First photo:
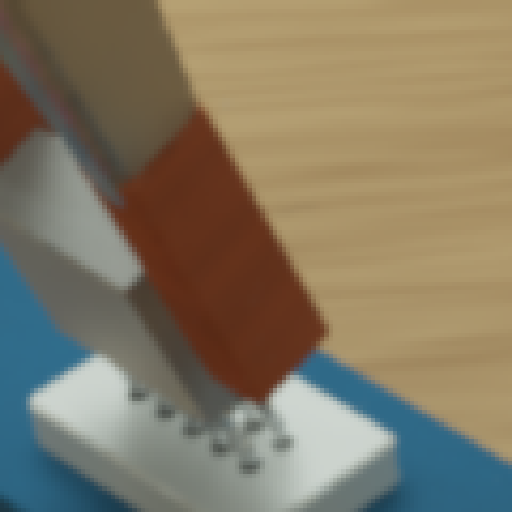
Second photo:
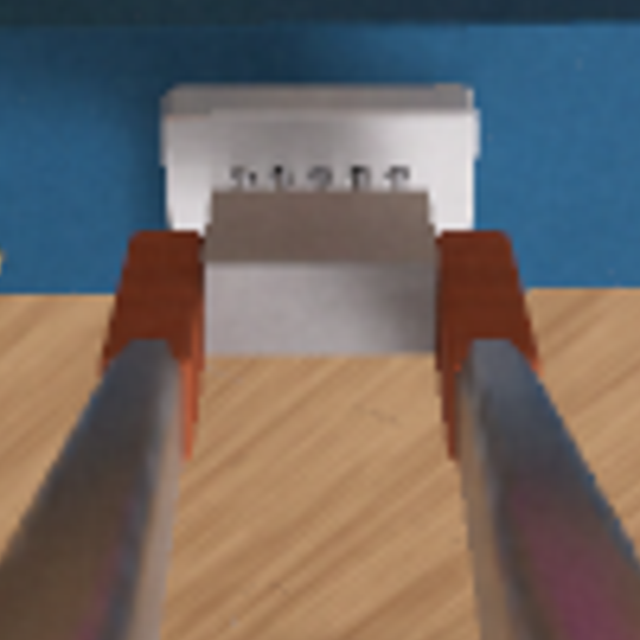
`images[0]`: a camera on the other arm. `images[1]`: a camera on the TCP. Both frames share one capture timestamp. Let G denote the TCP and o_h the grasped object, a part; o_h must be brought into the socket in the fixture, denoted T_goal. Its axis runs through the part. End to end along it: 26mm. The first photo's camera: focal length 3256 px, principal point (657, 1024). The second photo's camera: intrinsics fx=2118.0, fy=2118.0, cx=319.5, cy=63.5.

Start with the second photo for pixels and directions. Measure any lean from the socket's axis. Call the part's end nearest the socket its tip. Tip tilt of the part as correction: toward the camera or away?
As correction, the tip should be tilted 20° toward the camera.
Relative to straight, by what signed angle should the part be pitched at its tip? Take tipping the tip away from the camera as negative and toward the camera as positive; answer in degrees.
+20°
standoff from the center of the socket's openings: 1 mm
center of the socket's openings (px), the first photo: (209, 417)
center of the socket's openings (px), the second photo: (320, 191)
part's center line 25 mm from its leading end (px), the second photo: (319, 305)
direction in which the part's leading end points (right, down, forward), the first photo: [0.25, 0.42, 0.87]
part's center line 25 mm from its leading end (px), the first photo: (85, 215)
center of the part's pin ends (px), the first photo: (207, 407)
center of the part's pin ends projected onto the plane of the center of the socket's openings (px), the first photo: (209, 418)
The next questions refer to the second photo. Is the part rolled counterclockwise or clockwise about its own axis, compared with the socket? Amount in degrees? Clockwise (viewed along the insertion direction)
0°
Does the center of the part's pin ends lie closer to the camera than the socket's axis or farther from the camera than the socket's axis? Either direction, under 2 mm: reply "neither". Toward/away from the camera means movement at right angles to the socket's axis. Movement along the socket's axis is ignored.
neither
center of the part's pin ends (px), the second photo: (319, 199)
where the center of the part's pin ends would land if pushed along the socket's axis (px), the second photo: (319, 191)
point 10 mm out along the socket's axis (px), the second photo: (321, 264)
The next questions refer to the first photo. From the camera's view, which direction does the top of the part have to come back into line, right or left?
Right
